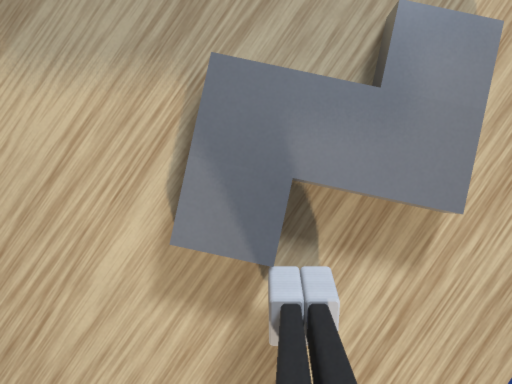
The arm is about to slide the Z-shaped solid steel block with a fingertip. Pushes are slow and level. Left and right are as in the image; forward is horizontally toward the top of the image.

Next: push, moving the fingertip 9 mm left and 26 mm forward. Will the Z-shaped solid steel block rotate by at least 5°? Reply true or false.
true

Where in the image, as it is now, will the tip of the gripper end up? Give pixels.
(266, 189)

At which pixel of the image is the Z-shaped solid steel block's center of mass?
(332, 135)

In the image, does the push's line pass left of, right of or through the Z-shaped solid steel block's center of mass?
Left of it
